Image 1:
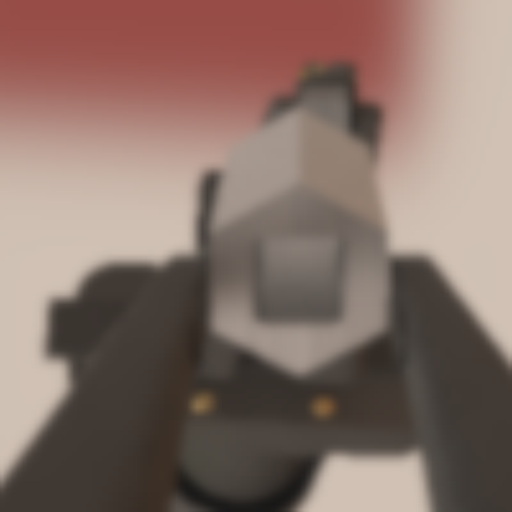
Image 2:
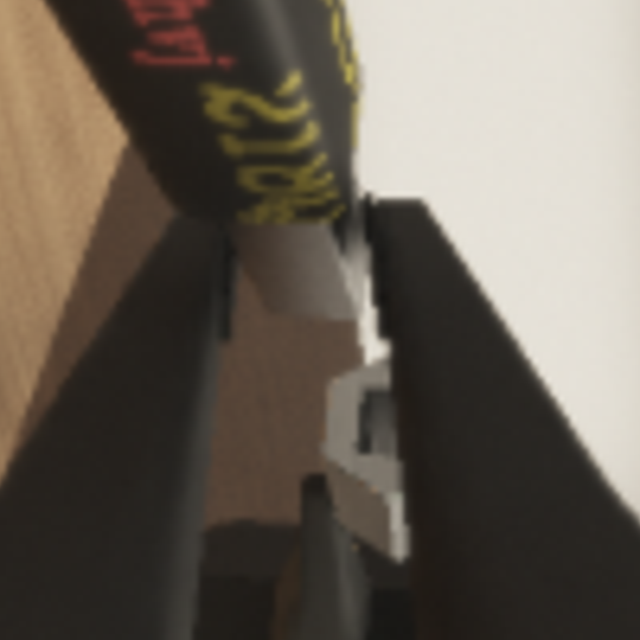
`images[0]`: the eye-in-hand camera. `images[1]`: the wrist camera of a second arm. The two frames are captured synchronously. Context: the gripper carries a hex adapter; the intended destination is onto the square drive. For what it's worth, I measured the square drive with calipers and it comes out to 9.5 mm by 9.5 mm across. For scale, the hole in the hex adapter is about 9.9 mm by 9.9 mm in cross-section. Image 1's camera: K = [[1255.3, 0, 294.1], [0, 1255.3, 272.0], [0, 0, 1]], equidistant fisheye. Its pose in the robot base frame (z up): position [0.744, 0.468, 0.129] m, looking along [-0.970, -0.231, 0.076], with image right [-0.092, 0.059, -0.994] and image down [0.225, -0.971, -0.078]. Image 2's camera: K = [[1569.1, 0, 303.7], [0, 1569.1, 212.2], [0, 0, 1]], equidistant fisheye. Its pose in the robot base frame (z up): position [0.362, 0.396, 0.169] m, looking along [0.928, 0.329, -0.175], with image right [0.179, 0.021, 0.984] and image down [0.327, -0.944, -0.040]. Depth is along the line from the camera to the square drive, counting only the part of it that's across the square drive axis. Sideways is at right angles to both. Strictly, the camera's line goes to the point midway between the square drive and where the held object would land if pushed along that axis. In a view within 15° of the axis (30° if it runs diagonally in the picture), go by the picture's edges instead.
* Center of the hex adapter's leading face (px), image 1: [299, 185]
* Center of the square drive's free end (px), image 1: [323, 125]
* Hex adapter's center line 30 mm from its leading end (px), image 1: [299, 254]
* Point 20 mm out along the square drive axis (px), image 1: [321, 137]
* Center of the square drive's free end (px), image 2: [319, 269]
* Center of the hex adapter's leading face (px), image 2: [394, 422]
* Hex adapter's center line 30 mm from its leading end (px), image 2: [399, 479]
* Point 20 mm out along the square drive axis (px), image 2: [342, 324]
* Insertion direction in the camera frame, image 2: [-0.13, -0.33, -0.94]
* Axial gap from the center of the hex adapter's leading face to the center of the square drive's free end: 69.8 mm
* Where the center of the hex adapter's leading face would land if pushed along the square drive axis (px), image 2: [339, 275]
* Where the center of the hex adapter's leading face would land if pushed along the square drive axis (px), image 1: [313, 127]
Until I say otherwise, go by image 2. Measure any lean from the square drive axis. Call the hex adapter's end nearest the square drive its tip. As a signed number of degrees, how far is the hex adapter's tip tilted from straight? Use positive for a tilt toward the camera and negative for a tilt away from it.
-5°
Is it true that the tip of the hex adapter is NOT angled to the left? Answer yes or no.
yes
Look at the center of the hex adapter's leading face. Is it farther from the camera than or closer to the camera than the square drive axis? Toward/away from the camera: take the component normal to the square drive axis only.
Closer
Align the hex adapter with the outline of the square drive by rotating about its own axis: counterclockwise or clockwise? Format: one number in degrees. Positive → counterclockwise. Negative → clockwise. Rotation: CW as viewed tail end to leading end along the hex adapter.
1
